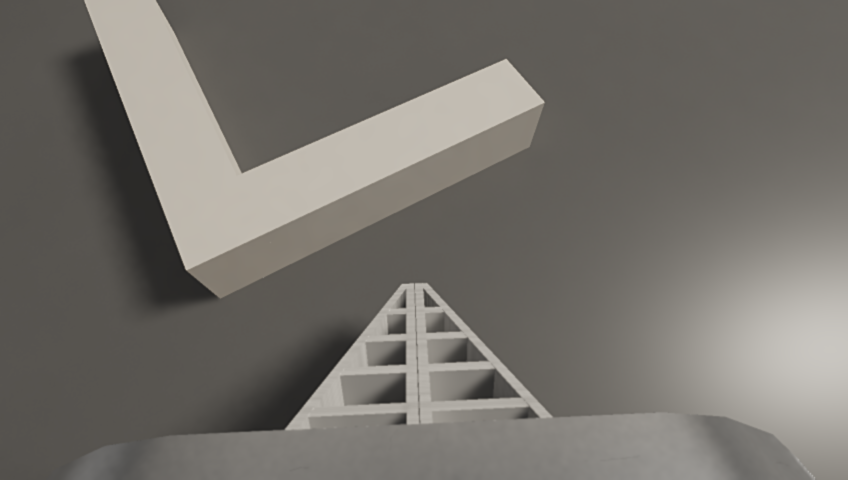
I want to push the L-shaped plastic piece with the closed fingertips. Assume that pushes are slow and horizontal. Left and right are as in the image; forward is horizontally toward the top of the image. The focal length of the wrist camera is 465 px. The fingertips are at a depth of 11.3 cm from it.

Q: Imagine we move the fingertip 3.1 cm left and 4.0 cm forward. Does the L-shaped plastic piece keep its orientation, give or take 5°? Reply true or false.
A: true

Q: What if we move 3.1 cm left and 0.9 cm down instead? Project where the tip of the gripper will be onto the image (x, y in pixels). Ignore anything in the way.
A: [297, 314]

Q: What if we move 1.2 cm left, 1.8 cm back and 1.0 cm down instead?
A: [367, 386]

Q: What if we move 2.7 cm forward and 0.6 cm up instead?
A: [415, 196]

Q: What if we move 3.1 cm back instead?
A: [414, 442]

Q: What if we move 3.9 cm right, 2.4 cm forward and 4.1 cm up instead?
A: [625, 113]
